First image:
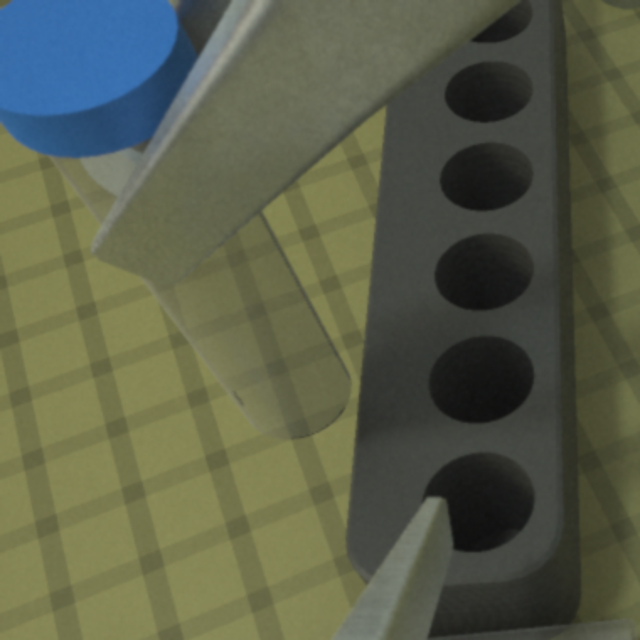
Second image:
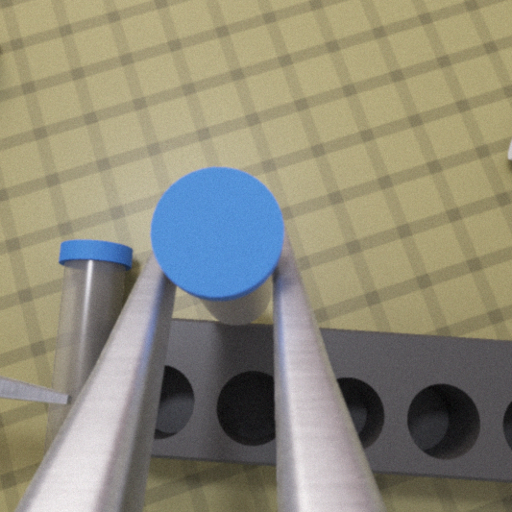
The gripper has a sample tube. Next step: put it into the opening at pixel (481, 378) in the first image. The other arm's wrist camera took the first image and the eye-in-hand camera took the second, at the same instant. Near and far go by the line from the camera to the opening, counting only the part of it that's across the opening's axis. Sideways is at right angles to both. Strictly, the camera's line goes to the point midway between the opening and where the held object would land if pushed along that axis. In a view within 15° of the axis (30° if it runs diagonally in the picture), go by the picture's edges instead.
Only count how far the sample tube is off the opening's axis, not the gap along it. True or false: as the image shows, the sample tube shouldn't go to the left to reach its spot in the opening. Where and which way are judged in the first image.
True
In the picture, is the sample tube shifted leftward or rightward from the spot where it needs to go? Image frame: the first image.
It's shifted leftward.
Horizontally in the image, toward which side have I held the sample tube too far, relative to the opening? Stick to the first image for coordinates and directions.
The left.
